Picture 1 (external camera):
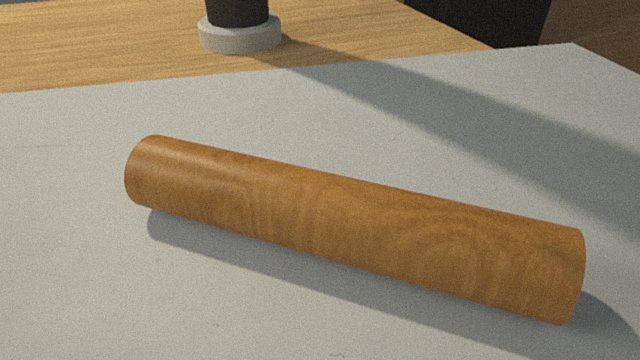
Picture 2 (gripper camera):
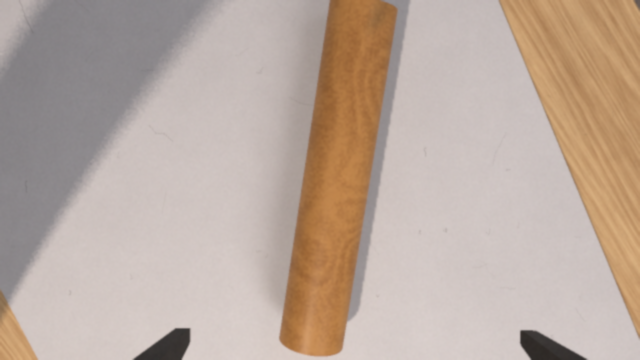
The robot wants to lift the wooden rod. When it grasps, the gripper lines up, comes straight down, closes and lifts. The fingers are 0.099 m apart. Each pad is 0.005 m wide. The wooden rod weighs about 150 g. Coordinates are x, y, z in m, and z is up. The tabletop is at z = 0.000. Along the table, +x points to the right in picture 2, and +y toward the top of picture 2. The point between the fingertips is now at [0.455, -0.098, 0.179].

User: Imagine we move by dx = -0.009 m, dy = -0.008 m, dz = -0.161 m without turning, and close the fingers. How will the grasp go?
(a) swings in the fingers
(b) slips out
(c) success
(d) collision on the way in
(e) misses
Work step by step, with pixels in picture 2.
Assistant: Open fingertips: [242, 242] and [404, 243]
Their height above the table: 0.018 m
Way in: clear.
The fingers overlap it by 0.022 m from their tips.
Width at the pads: 0.040 m
Once gripped, the pads press on it about 10° from head-on.
Weight: about 150 g
Center of mass: [336, 179], 0.040 m horizontally from the middle of where it's gripped
The pads can hold that.
Answer: c

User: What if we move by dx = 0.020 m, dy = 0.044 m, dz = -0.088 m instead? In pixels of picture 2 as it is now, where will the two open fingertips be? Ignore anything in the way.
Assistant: [280, 167] and [495, 168]
